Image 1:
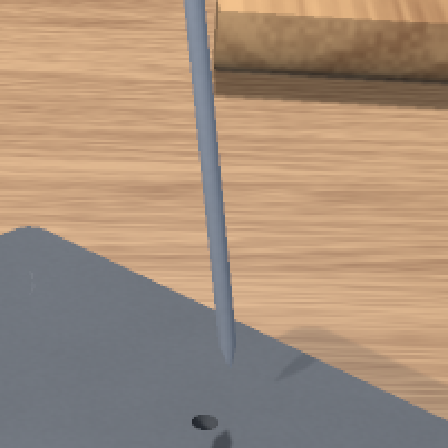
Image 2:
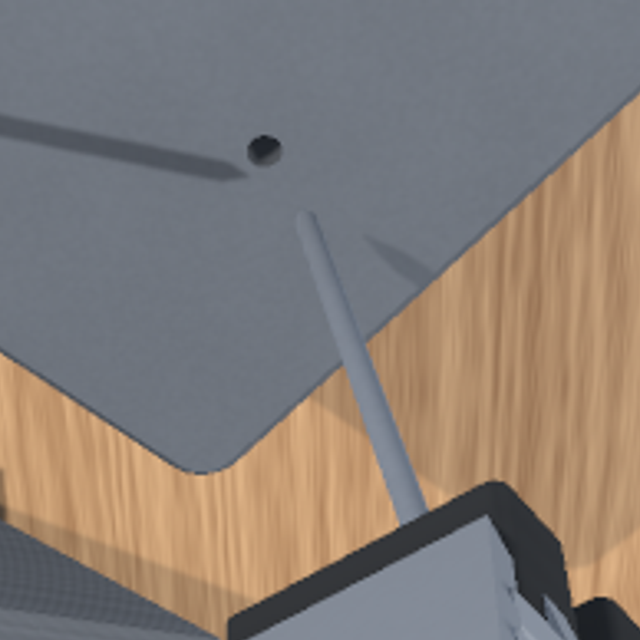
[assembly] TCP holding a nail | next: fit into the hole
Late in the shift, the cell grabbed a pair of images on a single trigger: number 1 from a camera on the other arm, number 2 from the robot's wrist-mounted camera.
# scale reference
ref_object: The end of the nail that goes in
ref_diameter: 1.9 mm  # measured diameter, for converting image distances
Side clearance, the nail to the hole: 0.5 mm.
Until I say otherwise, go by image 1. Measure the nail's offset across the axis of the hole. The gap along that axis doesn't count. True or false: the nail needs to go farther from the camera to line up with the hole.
False
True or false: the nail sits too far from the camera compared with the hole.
True
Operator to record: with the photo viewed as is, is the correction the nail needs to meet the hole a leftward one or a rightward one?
Leftward
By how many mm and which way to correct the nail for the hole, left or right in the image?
2.1 mm left
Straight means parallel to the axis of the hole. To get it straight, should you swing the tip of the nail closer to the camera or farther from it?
farther
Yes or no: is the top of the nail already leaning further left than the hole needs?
yes
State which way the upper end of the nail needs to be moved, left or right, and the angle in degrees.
Right, 10 degrees
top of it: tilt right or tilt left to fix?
right
